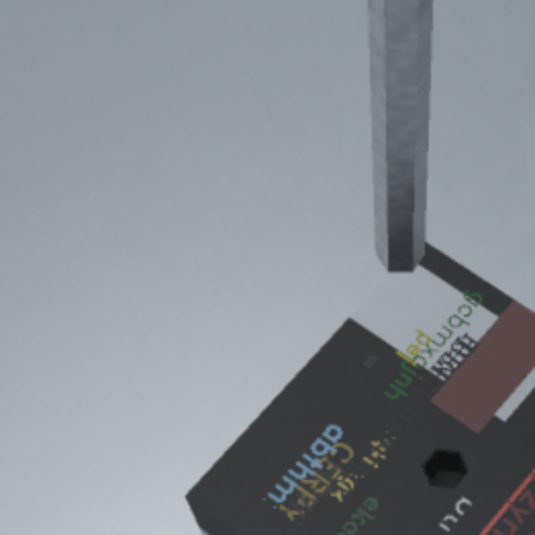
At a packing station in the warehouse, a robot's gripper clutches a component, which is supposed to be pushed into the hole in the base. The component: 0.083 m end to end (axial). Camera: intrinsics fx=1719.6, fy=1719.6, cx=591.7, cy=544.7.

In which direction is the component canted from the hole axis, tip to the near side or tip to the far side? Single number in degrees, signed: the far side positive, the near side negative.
8

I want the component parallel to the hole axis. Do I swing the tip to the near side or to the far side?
Near side

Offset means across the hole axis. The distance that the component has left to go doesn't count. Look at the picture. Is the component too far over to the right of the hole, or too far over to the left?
left

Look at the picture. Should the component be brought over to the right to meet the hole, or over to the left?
right

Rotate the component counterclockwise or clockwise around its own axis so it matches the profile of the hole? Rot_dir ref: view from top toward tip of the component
Clockwise

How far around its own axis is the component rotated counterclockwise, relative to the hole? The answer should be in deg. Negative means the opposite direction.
9

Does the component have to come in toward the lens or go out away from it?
in

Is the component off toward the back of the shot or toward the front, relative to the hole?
Toward the back

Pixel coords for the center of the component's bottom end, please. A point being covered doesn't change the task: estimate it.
(400, 254)

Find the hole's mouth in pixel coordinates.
(445, 468)

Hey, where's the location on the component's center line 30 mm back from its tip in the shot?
(400, 81)

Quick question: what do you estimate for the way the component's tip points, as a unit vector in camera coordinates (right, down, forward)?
[-0.11, 0.27, 0.96]

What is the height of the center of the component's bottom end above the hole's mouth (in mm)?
40 mm

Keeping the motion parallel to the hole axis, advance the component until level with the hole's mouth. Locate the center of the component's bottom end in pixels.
(427, 451)

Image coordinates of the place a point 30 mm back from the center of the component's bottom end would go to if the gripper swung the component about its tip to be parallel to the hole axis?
(368, 34)
